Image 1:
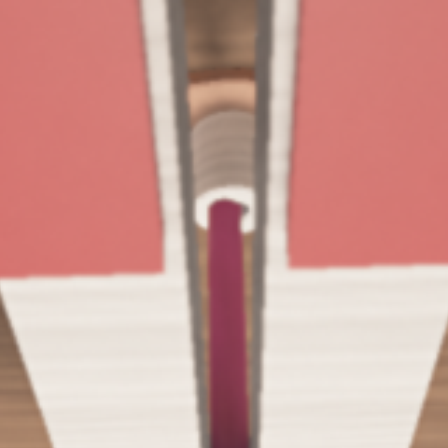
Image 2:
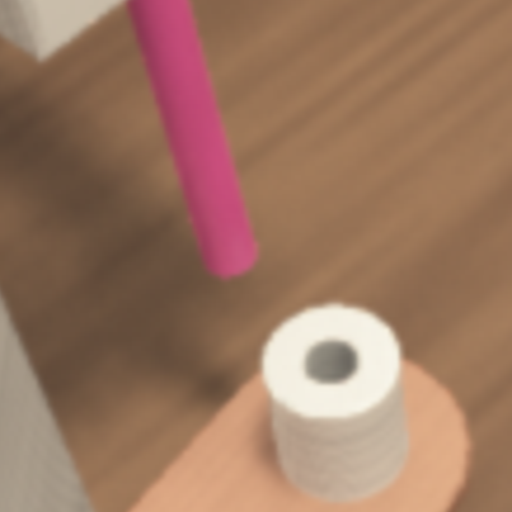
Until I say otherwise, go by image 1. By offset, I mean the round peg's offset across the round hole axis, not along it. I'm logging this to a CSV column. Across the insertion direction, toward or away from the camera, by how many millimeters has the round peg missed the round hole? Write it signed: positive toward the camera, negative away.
11

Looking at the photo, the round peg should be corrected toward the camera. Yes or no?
No

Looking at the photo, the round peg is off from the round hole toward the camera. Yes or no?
Yes

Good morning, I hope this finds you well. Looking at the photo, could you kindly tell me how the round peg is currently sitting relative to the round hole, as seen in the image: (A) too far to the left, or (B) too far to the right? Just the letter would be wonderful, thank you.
A

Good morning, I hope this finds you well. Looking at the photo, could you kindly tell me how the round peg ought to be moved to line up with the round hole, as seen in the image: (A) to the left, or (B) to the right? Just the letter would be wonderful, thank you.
B

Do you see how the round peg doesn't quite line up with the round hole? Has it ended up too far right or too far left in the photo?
It's ended up too far left.

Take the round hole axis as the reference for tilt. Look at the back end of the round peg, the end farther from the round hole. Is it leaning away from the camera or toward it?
Toward it

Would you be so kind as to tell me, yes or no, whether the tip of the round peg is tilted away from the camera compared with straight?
Yes

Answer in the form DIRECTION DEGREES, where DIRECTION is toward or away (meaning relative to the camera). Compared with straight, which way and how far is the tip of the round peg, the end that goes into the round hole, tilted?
away 6.9
